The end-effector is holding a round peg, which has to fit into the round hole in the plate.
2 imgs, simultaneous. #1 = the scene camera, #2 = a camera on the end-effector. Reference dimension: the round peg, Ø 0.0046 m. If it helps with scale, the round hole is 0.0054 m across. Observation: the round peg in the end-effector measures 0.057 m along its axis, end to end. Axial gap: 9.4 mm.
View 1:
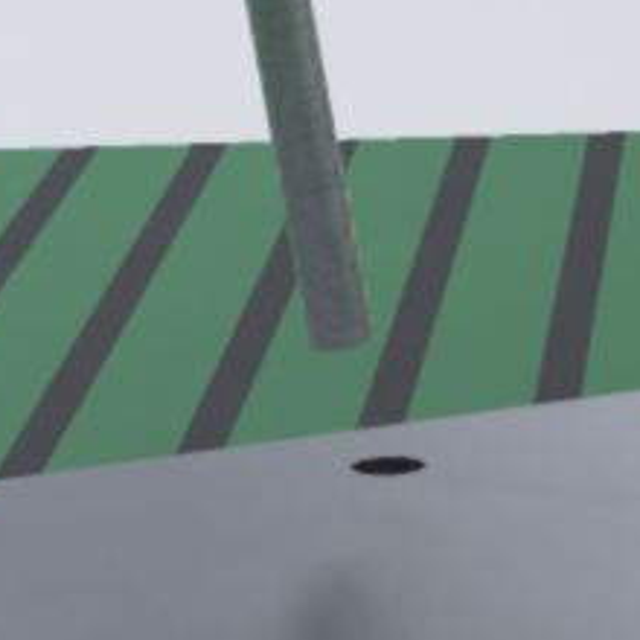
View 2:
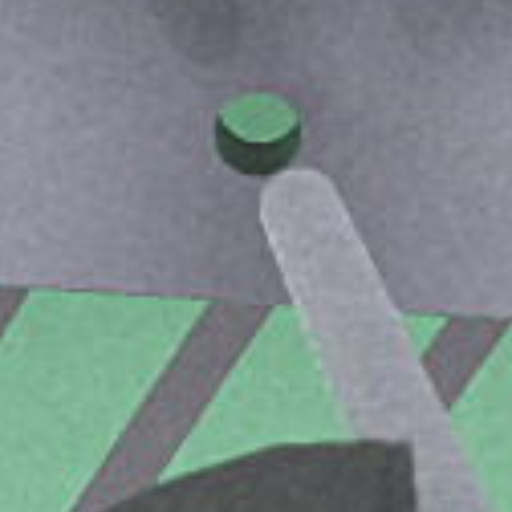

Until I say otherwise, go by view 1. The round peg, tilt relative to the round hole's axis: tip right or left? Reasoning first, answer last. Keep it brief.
Tip at (341, 341)
20 mm back along its center line: (292, 74)
If it were straight, that would be at (330, 66)
The difference has a component of 39.0 px left
At about 14.23 px/mm, that's 39.0 / 14.23 = 2.7 mm
Its back end leans asin(2.7 / 20) = 8° that way, so its tip points right
Answer: right

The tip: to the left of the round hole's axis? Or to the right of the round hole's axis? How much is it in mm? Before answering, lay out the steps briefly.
Tip at (341, 341), round hole at (388, 465)
Gap along the axis ≈ 9.4 mm
Pushed straight in, it lands at (346, 467)
Its miss has a component of 41.5 px left
Scale that way ≈ 13.98 px/mm
Offset = 41.5 / 13.98 = 3.0 mm
Answer: left, 3.0 mm

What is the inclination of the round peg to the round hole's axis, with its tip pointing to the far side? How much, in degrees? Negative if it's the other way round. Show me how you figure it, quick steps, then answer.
If it were straight, the round peg would be seen about 77° from end-on
It's seen about 74° from end-on
Its back end leans 77 - 74 = 3° to the near side, so its tip points to the far side
Answer: 3
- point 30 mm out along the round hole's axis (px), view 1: (372, 56)
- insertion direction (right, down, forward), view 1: [0.07, 0.97, 0.23]
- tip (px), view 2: (299, 206)
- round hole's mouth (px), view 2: (257, 135)
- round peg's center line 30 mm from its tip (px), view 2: (393, 420)
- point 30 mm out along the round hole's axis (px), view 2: (244, 313)
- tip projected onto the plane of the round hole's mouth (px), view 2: (299, 157)

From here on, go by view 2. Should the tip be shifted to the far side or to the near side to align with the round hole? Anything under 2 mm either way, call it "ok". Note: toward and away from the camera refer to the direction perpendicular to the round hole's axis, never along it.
ok

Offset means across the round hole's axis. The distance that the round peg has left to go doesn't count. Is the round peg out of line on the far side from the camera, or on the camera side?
On the far side from the camera, 1.3 mm.

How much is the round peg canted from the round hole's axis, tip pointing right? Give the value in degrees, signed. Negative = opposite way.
-9

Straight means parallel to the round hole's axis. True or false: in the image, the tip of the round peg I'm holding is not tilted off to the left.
False
